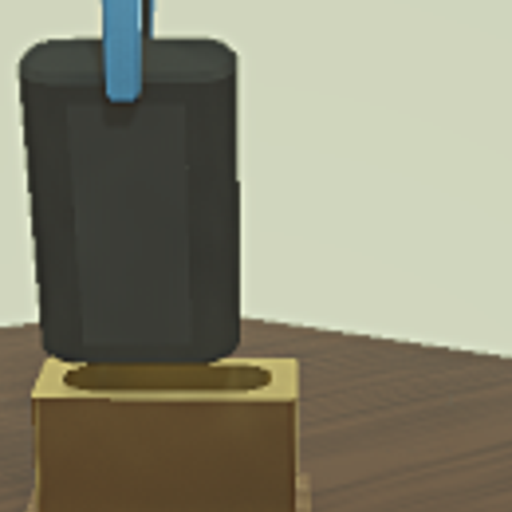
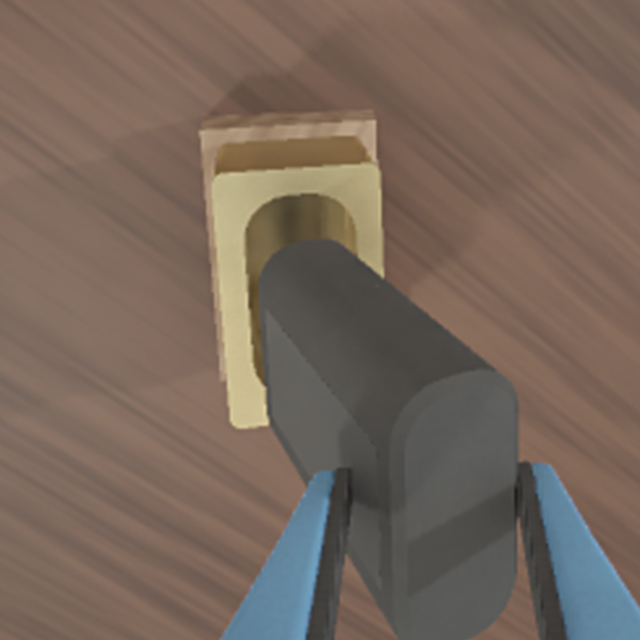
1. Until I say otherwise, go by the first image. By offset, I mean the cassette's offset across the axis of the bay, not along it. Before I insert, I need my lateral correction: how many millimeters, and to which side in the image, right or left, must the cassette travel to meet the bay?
5 mm, right
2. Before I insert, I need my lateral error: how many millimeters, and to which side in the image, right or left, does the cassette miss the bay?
5 mm, left
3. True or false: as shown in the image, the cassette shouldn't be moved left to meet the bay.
True
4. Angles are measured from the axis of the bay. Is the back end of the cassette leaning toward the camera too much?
Yes
